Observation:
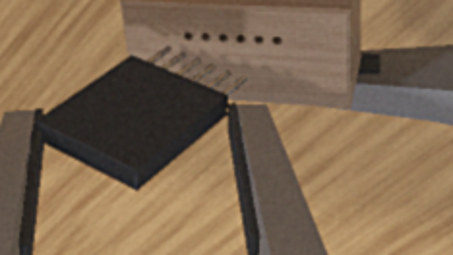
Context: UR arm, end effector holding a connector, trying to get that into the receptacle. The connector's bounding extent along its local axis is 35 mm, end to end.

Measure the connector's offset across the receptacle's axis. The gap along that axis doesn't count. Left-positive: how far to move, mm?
-2.7 mm
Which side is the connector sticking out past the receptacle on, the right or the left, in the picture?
left
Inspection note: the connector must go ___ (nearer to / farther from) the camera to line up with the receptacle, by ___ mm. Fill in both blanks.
Nearer to, 3.3 mm
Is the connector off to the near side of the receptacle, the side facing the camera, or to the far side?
far
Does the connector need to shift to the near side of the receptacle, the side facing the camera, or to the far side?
near
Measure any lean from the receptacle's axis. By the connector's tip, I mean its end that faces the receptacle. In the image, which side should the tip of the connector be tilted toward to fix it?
Left
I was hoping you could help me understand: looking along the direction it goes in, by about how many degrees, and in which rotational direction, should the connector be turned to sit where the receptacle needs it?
6° counterclockwise
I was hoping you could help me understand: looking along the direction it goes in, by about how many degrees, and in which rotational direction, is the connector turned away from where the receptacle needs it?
6° clockwise
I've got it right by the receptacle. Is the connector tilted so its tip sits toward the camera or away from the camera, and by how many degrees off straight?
Tip toward the camera, 7°
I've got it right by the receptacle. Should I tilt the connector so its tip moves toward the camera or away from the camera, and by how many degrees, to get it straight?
Tip away from the camera, 7°
